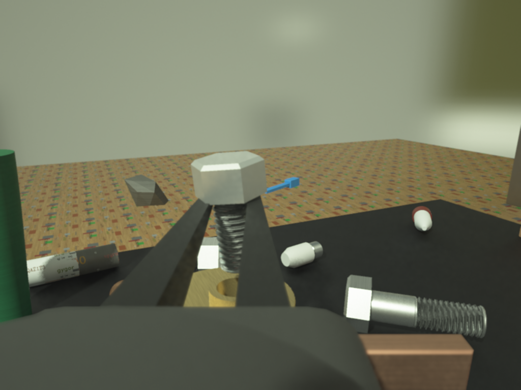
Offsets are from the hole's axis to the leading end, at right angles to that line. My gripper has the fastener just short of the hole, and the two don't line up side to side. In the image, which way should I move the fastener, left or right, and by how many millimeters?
Left, 2.3 mm
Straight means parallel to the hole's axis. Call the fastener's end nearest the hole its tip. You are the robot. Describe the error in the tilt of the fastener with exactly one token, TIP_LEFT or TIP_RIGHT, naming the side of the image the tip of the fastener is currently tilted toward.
TIP_RIGHT
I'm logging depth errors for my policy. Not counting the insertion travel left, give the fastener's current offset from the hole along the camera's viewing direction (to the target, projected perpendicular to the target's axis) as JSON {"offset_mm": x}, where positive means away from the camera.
{"offset_mm": -2.2}
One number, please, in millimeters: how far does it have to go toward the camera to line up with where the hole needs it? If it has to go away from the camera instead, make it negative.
-2.2 mm
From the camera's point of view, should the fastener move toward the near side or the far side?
Toward the far side.
